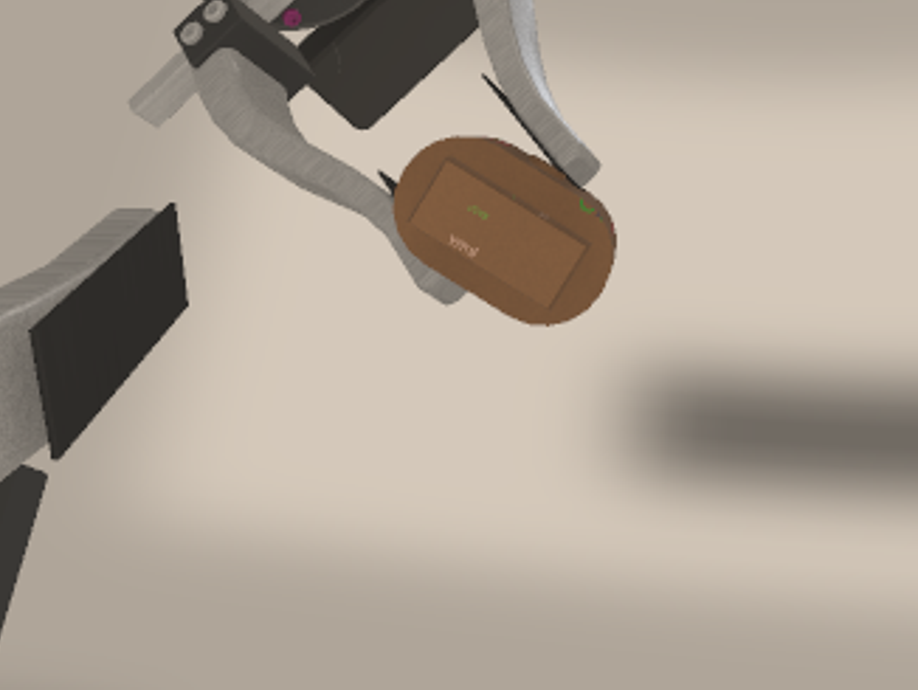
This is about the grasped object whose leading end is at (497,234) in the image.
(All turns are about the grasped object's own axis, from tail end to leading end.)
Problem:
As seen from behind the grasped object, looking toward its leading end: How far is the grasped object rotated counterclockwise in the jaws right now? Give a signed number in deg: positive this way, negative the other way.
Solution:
-16

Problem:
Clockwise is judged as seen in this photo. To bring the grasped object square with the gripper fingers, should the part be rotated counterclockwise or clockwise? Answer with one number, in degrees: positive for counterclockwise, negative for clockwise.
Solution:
-16
